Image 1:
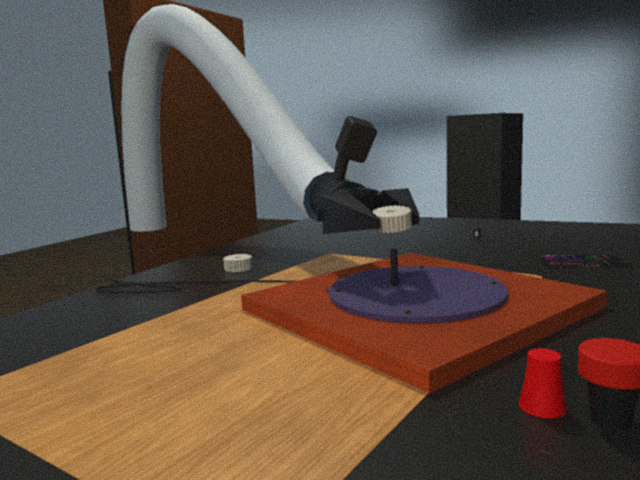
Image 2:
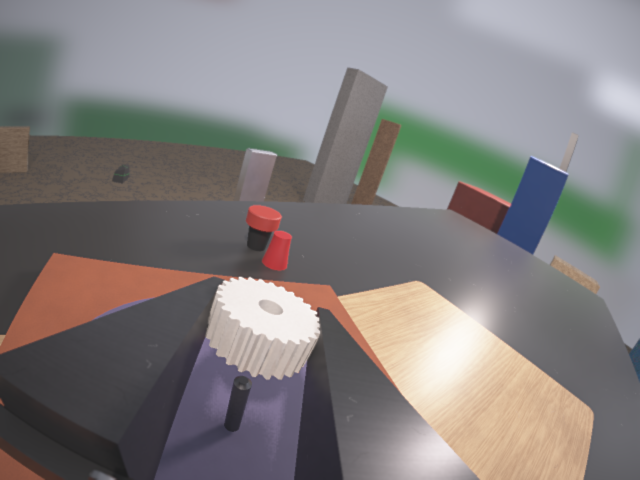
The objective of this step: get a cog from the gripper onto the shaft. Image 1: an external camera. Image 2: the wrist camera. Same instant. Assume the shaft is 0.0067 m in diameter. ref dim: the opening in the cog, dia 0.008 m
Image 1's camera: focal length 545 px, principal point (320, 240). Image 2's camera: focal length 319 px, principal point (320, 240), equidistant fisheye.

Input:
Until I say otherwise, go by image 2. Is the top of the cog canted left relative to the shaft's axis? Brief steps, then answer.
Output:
Bottom at (256, 341)
10 mm back along its center line: (266, 316)
If it were straight, that would be at (263, 317)
The difference has a component of 3.3 px right
At about 3.31 px/mm, that's 3.3 / 3.31 = 1.0 mm
Its top leans asin(1.0 / 10) = 6° that way, so its bottom points left
Answer: No

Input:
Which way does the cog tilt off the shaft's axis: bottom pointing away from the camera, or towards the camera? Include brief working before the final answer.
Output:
If it were straight, the cog would be seen about 48° from end-on
It's seen about 55° from end-on
Its top leans 55 - 48 = 7° away from the camera, so its bottom points towards the camera
Answer: Towards
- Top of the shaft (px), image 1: (393, 248)
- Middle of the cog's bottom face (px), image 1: (392, 226)
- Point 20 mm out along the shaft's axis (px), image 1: (393, 226)
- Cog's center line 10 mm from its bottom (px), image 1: (391, 215)
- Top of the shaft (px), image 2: (243, 380)
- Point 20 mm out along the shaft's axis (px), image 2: (254, 340)
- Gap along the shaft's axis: 19.9 mm
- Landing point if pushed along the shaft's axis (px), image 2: (245, 380)
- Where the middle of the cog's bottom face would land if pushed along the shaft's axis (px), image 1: (392, 248)

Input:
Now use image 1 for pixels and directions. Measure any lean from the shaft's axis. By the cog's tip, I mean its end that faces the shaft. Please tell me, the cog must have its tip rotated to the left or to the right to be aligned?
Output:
To the left.

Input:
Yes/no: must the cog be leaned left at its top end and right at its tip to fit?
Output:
no

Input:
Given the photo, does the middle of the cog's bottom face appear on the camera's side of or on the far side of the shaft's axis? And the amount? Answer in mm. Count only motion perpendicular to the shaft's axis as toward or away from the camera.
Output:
Camera's side, 0.4 mm
